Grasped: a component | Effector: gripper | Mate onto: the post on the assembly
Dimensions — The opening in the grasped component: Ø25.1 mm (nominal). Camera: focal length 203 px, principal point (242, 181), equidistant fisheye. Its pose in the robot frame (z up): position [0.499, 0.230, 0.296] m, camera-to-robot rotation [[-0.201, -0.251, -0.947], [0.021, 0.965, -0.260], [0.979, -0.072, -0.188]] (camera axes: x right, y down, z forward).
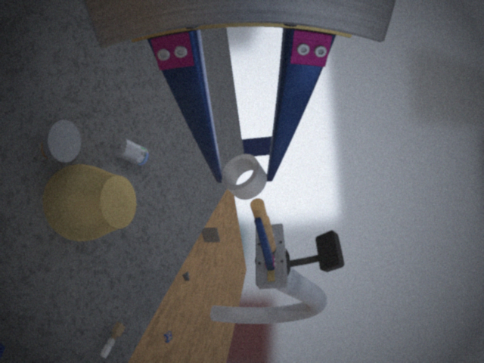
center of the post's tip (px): (257, 203)
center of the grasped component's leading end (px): (248, 182)
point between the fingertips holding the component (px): (244, 179)
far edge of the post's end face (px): (255, 198)
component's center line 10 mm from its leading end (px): (243, 176)
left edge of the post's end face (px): (249, 206)
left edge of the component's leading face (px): (232, 190)
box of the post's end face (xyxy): [249, 198, 264, 210]
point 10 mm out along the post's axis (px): (255, 198)
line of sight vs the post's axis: 36.5°
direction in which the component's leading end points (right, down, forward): [0.45, 0.50, 0.74]
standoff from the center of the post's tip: 41.7 mm
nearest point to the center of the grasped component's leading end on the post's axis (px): (249, 177)
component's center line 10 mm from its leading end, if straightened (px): (246, 174)
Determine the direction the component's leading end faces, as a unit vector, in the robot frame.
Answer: [-0.92, 0.30, 0.26]
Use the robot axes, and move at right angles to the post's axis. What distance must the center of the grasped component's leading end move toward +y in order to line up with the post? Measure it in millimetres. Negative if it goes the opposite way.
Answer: -5.6
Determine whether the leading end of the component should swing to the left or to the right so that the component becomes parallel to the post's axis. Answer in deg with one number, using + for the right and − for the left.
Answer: -14.7
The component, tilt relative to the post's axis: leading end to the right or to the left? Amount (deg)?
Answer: 14.7° right
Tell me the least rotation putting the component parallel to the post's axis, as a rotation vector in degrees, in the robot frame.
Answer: [-6, -11, -8]
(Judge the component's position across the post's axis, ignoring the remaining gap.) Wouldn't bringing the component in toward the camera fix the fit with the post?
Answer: No
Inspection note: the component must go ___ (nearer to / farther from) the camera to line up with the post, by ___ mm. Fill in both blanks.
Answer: Farther from, 6.1 mm
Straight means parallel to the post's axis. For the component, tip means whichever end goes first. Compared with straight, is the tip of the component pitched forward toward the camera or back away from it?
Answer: The tip is pitched back away from the camera.
